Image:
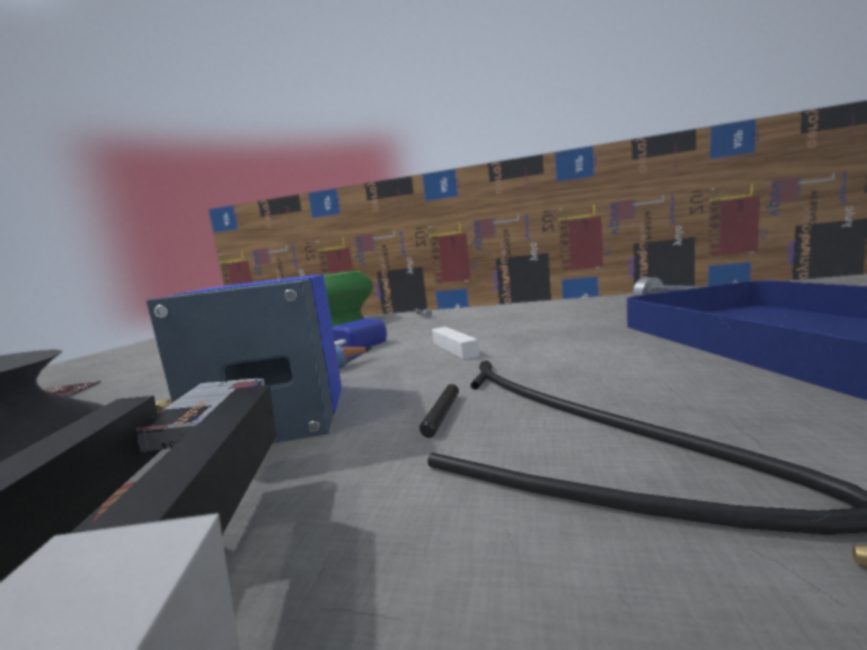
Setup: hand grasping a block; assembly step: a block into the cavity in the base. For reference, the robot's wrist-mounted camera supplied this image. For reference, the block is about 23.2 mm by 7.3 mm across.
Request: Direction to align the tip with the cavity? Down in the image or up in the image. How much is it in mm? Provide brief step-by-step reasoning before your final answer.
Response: Tip at (233, 389), cavity at (257, 375)
Gap along the axis ≈ 23.8 mm
Pushed straight in, it lands at (253, 371)
Its miss has a component of 3.5 px up in the image
Scale that way ≈ 2.17 px/mm
Offset = 3.5 / 2.17 = 1.6 mm
Answer: 1.6 mm down
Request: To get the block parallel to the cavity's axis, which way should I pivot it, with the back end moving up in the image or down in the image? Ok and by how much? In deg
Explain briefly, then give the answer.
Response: Tip at (233, 389)
30 mm back along its center line: (197, 421)
If it were straight, that would be at (199, 420)
The difference has a component of 0.2 px down in the image
At about 3.08 px/mm, that's 0.2 / 3.08 = 0.1 mm
Its back end leans asin(0.1 / 30) = 0° that way
Answer: 0°
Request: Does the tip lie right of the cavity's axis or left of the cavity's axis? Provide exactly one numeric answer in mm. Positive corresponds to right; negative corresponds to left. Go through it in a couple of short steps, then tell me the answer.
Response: Tip at (233, 389), cavity at (257, 375)
Gap along the axis ≈ 23.8 mm
Pushed straight in, it lands at (253, 371)
Its miss has a component of 4.6 px left
Scale that way ≈ 2.37 px/mm
Offset = 4.6 / 2.37 = 1.9 mm
Answer: -1.9
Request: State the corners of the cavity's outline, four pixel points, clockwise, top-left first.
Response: (221, 366), (287, 357), (292, 383), (227, 393)
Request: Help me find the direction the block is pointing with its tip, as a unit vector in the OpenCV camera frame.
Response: [-0.14, -0.17, 0.98]
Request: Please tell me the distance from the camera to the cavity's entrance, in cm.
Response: 19.0 cm
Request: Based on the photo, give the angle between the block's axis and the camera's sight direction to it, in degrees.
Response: 27
